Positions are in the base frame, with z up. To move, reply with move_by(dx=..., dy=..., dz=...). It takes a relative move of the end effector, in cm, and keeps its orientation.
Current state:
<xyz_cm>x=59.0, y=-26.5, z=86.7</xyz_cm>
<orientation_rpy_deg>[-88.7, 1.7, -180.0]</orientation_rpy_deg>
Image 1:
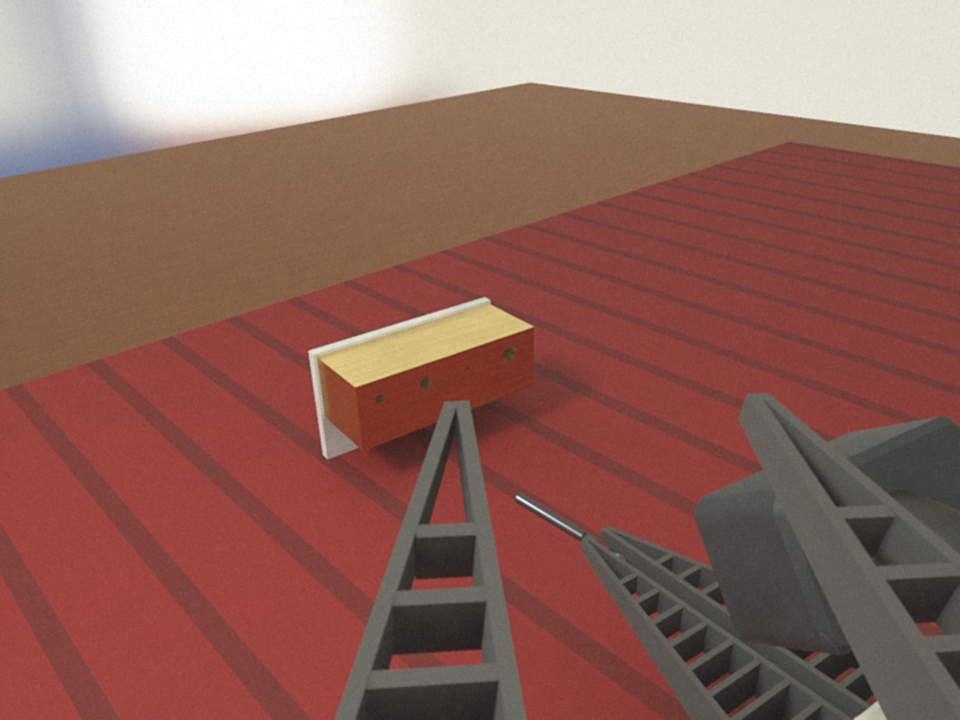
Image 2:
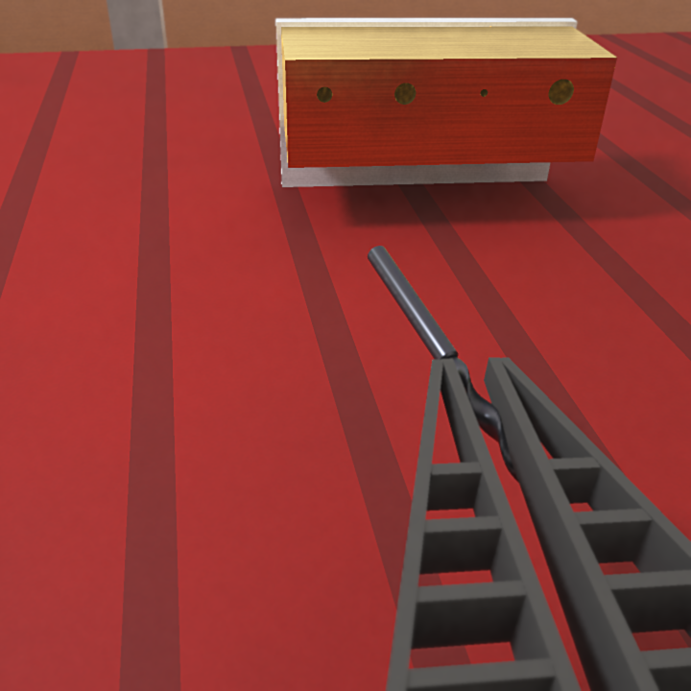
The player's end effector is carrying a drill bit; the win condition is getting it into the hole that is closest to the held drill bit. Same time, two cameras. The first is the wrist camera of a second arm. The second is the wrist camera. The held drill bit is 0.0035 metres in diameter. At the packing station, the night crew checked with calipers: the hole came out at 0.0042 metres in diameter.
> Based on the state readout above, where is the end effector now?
x=59.0, y=-26.5, z=86.7
